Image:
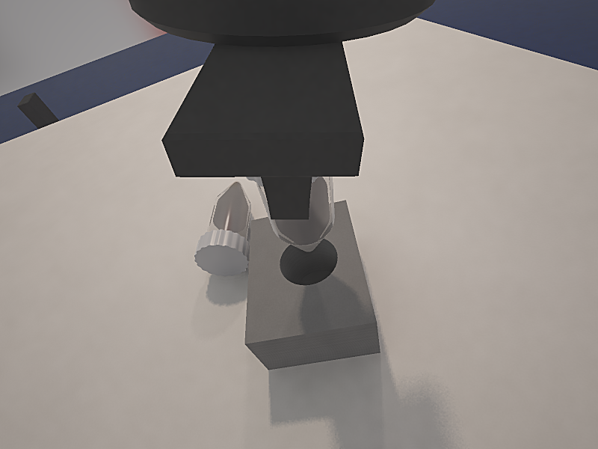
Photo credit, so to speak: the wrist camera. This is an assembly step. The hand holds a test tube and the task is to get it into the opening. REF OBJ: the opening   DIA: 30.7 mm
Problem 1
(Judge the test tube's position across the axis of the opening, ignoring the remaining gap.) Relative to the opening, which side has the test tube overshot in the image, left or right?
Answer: Right

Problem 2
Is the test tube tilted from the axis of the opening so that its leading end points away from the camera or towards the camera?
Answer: away

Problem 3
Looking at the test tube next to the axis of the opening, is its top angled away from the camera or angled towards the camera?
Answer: towards

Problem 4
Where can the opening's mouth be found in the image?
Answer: [308, 259]

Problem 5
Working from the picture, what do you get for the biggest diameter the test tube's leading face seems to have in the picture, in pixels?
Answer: 14 px

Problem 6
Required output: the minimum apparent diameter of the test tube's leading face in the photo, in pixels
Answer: 12 px

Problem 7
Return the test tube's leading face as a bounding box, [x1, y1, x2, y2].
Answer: [301, 239, 315, 251]

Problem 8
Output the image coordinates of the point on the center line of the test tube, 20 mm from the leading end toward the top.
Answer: [303, 223]

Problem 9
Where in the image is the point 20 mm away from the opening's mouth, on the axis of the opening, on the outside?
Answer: [299, 234]

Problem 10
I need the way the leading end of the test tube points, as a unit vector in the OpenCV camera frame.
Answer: [0.13, 0.55, 0.83]

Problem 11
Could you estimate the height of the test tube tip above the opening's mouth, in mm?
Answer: 11 mm

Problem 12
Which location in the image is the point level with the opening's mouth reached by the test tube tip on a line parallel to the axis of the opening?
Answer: [312, 258]

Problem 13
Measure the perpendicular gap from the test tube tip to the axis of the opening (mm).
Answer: 2 mm
